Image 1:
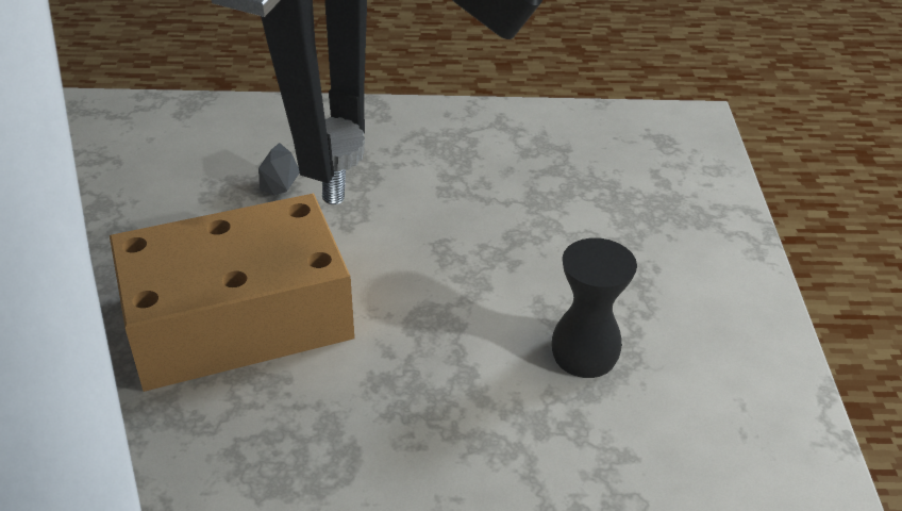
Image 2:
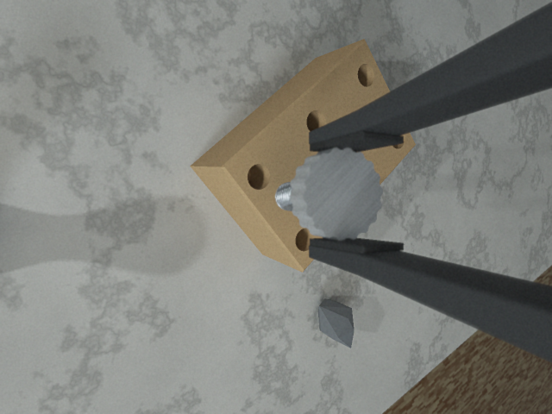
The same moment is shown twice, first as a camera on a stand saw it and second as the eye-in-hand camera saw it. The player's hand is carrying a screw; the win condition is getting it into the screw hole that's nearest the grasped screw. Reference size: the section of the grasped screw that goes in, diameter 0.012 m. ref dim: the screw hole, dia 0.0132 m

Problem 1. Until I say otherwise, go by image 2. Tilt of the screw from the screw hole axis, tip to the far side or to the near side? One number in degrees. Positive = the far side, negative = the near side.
9
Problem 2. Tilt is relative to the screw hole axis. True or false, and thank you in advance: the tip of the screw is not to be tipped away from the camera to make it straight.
True
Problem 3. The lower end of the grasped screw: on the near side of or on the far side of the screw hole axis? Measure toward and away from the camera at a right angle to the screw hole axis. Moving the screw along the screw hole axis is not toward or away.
Near side
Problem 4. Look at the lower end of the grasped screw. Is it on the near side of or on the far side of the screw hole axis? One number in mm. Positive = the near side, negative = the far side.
7.1
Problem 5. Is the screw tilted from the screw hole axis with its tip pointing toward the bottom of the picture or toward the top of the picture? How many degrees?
Down, 5 deg
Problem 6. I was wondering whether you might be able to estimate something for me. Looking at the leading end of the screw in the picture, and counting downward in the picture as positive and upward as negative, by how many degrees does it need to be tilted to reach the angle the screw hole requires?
-5°
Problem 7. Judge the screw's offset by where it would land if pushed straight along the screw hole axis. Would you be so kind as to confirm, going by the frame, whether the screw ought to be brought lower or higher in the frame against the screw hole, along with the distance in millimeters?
Higher, 7.5 mm
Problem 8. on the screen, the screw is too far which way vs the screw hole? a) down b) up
a
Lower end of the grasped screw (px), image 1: [333, 197]
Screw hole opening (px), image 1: [319, 260]
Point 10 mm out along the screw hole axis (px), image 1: [318, 246]
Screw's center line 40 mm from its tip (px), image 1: [335, 140]
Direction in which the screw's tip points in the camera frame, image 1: [-0.11, 0.65, 0.76]
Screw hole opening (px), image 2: [258, 176]
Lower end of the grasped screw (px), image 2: [287, 196]
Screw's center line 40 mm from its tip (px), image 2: [340, 194]
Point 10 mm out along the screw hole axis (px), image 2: [268, 177]
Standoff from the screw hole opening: 40.3 mm
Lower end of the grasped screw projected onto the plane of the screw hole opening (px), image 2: [244, 190]
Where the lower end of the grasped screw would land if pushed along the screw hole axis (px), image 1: [337, 256]
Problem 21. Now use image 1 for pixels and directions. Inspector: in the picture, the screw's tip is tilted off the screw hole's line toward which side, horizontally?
Left
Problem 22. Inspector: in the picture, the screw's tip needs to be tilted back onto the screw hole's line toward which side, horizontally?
Right
